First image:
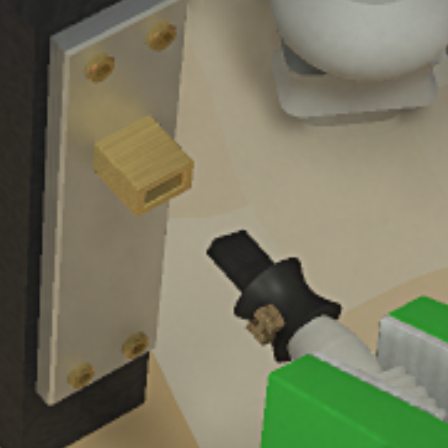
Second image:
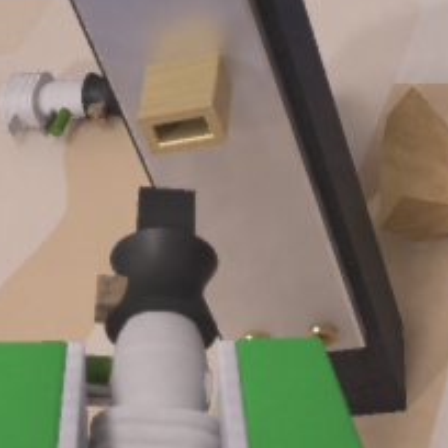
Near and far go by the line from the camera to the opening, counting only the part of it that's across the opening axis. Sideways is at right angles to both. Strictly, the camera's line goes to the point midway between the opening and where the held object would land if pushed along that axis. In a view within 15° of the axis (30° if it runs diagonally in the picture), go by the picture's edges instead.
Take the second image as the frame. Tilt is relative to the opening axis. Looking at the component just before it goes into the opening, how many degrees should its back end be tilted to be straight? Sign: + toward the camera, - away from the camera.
+5°

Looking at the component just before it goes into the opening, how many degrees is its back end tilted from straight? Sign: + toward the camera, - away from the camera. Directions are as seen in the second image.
-5°

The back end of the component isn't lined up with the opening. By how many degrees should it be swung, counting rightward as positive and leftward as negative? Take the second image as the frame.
-4°

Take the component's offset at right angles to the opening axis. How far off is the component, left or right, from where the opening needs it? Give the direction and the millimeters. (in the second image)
0.7 mm left

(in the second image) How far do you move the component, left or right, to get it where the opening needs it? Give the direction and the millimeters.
0.7 mm right

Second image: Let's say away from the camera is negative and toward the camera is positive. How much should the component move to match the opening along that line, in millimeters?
-2.1 mm

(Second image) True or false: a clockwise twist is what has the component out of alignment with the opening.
True

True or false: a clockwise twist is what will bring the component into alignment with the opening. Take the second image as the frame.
False
